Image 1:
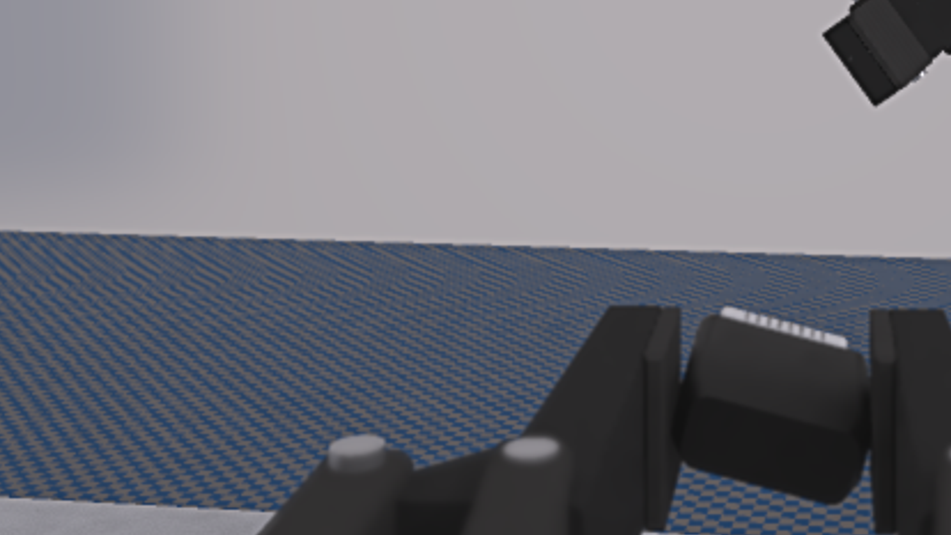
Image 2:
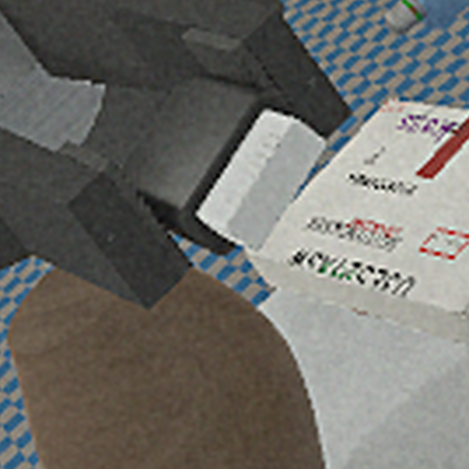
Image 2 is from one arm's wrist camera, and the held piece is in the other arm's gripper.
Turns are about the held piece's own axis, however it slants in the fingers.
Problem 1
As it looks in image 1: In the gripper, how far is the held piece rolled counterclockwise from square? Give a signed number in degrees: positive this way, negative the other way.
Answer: -14

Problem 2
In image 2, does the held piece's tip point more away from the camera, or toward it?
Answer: toward
